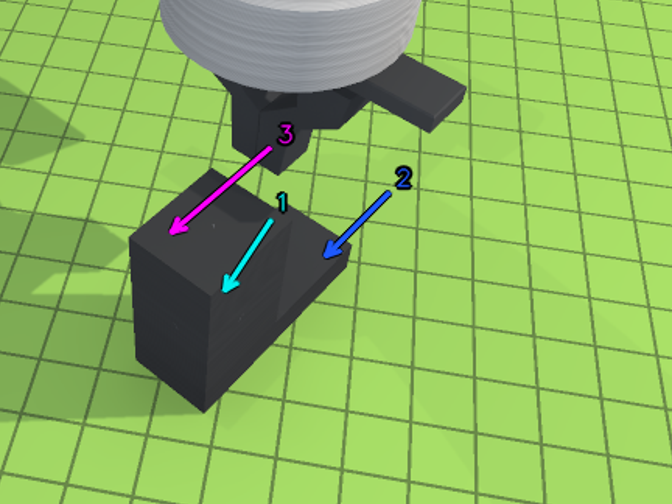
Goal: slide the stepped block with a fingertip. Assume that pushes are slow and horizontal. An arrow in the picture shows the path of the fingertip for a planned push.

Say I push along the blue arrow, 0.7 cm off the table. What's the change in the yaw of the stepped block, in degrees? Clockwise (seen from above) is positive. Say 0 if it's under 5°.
0
